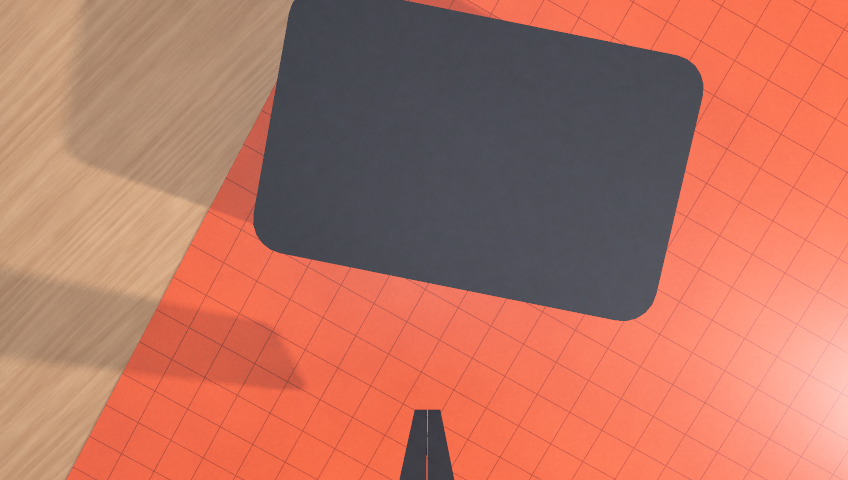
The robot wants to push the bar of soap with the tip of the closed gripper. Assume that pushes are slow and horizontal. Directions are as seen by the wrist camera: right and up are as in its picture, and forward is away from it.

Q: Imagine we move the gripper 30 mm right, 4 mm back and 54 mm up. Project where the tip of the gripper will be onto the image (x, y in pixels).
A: [551, 214]

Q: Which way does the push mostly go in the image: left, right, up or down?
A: up

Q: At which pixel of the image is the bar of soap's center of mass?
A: [469, 162]

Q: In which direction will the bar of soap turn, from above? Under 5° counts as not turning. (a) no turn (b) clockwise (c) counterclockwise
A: c

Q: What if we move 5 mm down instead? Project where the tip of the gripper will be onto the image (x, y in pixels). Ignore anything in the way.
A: [427, 451]
